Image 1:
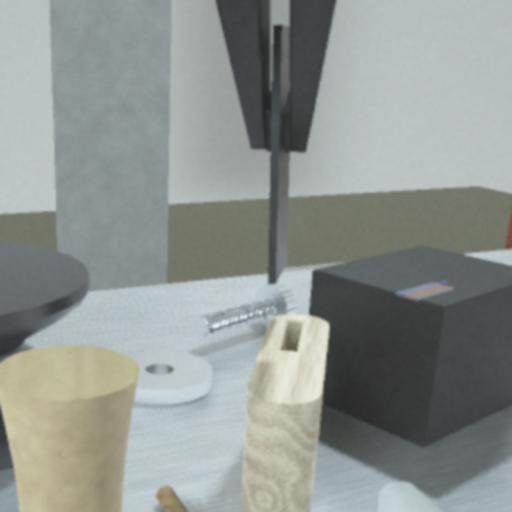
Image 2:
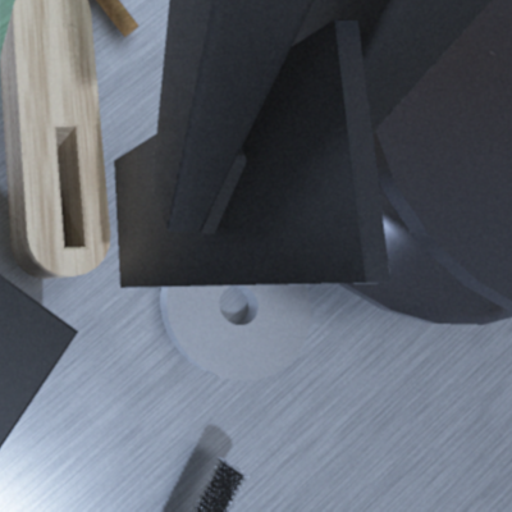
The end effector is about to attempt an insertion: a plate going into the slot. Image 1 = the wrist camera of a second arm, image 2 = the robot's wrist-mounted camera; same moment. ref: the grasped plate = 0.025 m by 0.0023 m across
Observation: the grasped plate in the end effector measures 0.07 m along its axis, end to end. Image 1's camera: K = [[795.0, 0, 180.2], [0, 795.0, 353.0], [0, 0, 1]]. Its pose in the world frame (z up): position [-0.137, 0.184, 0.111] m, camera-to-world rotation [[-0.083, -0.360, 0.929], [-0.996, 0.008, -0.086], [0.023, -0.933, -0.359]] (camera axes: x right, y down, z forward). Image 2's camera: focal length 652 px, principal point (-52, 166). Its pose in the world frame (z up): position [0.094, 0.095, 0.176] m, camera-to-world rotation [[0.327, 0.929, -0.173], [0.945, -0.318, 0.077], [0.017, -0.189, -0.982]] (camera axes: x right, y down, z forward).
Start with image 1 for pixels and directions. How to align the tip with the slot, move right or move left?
right
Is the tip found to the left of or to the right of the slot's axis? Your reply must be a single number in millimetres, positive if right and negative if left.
-5.7
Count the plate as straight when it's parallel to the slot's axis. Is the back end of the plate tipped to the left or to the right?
left
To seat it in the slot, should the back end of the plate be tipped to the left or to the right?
right
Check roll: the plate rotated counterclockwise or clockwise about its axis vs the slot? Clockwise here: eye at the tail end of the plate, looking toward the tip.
clockwise
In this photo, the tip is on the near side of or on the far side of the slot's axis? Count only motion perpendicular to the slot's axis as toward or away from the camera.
far side
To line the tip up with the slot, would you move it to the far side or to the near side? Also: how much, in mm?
10.6 mm to the near side
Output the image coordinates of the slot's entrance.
(292, 334)
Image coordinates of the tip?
(277, 274)
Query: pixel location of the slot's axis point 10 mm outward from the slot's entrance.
(295, 302)
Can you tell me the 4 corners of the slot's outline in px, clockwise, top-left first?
(288, 319), (303, 321), (297, 351), (280, 349)
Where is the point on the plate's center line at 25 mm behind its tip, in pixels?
(279, 190)
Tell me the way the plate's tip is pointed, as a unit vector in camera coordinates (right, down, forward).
[0.02, 0.94, 0.35]
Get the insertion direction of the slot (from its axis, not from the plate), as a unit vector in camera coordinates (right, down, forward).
[-0.02, 0.93, 0.36]
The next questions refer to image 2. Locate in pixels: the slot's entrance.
(70, 185)
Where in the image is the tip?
(122, 223)
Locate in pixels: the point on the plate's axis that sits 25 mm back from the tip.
(172, 206)
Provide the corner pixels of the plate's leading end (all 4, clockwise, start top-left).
(113, 160), (125, 160), (131, 287), (119, 287)
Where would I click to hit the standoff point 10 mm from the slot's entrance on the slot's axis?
(80, 177)
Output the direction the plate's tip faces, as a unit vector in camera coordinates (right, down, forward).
[-0.06, 0.19, 0.98]
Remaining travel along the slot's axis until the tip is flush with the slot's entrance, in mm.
15.3 mm
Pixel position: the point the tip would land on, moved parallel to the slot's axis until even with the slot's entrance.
(103, 230)
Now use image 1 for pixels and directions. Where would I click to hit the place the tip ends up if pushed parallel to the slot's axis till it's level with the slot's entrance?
(274, 322)
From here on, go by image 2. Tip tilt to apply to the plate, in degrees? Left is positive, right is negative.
-2°
